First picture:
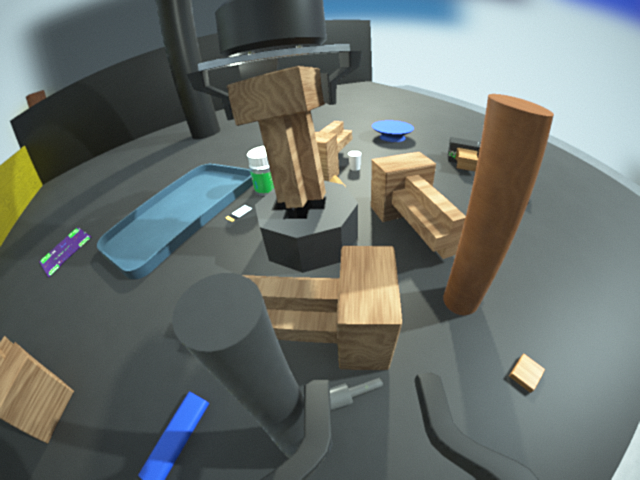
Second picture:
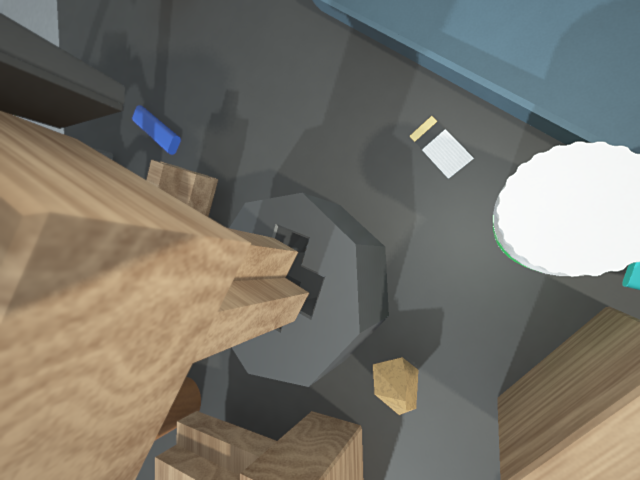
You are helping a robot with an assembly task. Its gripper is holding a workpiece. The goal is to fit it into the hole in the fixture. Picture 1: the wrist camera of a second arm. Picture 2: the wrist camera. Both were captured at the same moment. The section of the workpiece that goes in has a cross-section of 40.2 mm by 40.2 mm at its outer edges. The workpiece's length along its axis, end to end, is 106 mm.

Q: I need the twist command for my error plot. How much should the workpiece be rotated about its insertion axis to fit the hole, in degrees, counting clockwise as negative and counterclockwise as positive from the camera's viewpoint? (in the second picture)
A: 7°
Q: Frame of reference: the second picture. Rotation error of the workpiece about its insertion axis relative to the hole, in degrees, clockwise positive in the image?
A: +7
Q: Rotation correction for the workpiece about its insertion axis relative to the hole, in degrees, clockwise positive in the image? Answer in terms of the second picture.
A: -7
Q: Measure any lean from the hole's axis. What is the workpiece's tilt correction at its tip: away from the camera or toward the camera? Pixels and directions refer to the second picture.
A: The tip needs 12° toward the camera.
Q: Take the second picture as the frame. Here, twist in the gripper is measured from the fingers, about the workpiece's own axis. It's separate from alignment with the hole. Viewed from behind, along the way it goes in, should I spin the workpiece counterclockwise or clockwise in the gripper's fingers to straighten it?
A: counterclockwise
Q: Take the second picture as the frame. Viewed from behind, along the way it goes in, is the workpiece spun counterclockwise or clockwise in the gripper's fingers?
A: clockwise
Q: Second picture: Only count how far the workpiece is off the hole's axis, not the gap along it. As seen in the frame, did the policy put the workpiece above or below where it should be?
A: Below
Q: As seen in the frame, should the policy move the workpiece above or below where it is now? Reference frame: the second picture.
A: Above
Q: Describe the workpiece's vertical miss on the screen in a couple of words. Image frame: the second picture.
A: Too far down
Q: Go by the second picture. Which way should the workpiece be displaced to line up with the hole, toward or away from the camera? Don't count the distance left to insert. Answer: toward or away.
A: toward
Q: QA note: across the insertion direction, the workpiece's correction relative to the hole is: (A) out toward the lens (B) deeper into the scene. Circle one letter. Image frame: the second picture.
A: A
